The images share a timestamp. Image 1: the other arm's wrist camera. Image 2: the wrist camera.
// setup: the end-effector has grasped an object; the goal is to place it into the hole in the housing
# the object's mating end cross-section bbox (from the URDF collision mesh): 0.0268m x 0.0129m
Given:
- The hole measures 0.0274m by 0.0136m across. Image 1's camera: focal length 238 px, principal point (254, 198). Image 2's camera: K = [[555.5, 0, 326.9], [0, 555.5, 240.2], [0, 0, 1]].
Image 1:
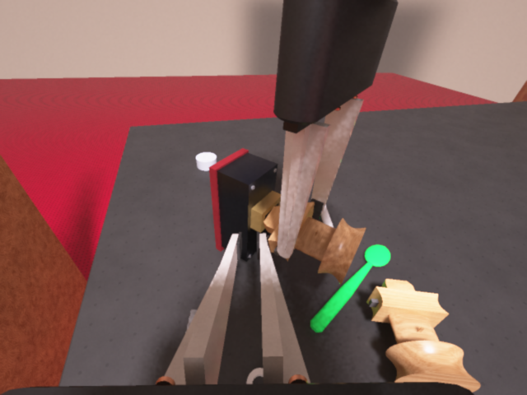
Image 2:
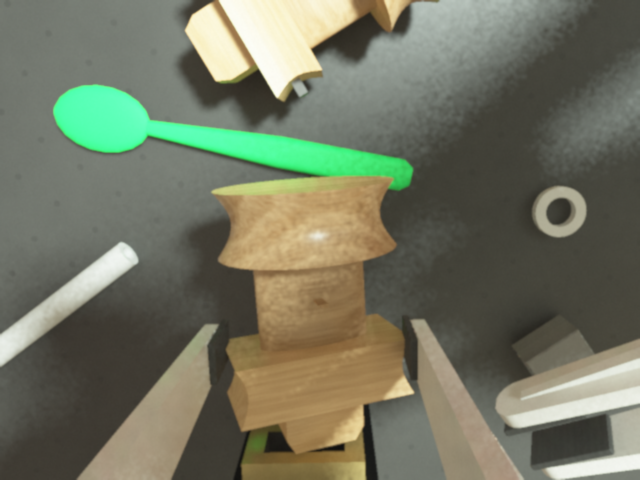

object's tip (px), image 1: (269, 216)
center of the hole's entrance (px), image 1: (271, 213)
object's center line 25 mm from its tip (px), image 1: (290, 226)
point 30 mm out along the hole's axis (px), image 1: (296, 225)
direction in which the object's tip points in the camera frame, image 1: [-0.83, -0.37, 0.41]
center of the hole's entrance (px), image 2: (305, 441)
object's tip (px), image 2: (321, 439)
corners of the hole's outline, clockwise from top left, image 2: (268, 431), (344, 430), (345, 451), (263, 452)
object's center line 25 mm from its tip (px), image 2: (317, 371)
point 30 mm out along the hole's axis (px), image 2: (301, 360)
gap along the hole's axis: 0.5 mm
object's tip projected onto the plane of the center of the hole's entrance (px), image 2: (321, 440)
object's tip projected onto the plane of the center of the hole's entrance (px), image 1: (268, 216)

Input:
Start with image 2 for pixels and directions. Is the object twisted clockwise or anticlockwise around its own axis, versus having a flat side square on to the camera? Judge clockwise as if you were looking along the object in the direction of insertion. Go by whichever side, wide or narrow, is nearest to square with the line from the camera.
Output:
anticlockwise

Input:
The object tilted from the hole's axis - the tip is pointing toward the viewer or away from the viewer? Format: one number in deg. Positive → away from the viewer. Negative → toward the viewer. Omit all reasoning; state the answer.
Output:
0

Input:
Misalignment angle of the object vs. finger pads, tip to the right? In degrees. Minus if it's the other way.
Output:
2

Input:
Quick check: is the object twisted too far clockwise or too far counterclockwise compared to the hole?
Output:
counterclockwise

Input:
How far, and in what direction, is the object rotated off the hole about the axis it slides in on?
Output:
19 degrees counterclockwise

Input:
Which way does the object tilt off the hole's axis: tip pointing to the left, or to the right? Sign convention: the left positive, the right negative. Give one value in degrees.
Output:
-2

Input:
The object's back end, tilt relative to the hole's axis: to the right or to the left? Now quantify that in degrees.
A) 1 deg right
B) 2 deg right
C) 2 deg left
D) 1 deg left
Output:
C

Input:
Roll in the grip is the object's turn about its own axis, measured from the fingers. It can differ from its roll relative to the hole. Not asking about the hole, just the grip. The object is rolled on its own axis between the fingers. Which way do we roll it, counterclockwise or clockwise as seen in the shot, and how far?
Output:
Clockwise, 19°

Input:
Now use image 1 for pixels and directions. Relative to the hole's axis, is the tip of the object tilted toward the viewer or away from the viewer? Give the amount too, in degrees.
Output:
1 deg toward
